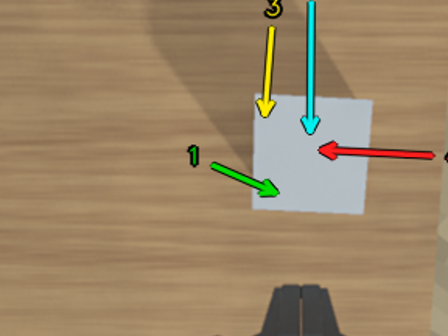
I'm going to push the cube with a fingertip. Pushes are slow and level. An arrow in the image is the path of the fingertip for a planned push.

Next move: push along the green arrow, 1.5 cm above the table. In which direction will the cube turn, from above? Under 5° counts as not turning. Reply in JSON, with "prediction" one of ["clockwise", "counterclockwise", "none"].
{"prediction": "counterclockwise"}
